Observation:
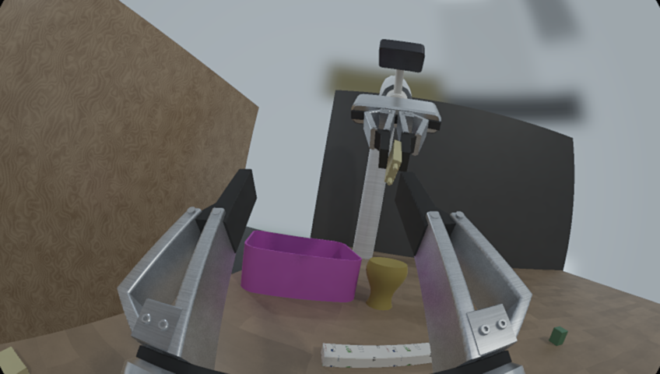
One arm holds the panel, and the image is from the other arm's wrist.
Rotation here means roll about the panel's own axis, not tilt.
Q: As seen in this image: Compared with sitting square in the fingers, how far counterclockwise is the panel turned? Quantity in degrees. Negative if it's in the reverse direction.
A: -12.1

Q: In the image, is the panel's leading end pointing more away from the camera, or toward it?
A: toward

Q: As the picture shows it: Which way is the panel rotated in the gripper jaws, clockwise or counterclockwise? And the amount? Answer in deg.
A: 12.1° clockwise
